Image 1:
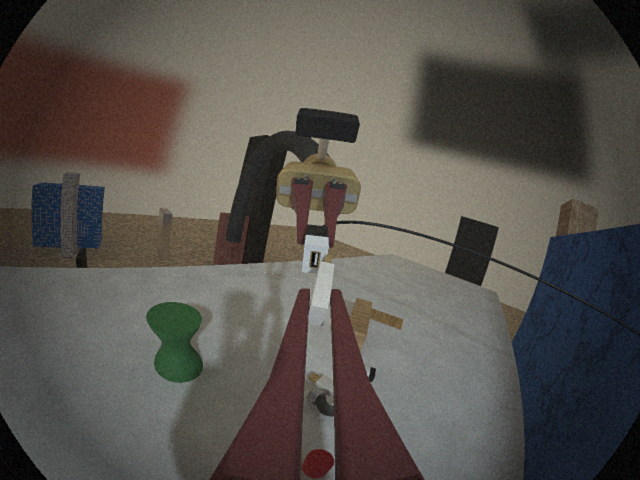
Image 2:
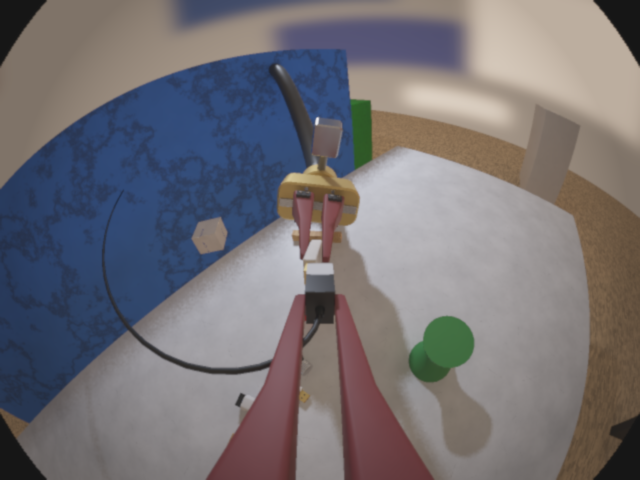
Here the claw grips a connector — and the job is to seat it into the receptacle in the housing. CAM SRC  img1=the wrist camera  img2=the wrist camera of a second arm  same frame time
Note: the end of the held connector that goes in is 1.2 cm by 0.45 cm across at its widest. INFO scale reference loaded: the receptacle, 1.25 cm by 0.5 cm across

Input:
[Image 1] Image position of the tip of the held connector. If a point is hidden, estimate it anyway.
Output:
(327, 261)
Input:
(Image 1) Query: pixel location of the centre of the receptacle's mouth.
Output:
(314, 259)
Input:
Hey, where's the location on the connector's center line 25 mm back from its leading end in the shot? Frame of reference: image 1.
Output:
(322, 285)
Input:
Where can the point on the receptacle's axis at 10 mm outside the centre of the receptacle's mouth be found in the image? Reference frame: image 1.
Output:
(314, 268)
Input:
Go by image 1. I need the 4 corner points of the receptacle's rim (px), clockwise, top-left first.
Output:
(312, 252), (319, 252), (317, 267), (310, 266)
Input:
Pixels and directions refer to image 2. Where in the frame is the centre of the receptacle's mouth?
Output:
(319, 279)
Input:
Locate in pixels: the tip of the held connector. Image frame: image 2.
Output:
(306, 278)
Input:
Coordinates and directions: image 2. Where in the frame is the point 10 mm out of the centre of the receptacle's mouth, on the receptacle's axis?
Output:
(319, 271)
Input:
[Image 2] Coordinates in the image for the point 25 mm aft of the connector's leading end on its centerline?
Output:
(312, 261)
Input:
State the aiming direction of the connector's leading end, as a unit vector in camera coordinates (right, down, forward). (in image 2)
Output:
[-0.12, 0.37, -0.92]
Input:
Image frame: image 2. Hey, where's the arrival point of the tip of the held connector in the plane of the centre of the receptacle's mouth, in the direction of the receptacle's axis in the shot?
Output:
(306, 279)
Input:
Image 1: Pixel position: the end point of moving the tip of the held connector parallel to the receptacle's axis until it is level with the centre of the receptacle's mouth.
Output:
(327, 261)
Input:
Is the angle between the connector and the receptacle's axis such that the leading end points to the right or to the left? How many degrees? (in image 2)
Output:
7 degrees left
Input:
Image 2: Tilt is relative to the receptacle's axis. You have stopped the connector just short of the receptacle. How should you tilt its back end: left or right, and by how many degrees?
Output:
Left, 7°
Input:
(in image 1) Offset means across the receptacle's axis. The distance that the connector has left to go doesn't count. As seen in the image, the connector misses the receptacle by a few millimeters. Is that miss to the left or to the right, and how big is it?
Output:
To the right, 9 mm
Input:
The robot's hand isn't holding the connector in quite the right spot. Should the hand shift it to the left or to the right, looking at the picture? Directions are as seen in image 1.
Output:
It should shift it to the left.
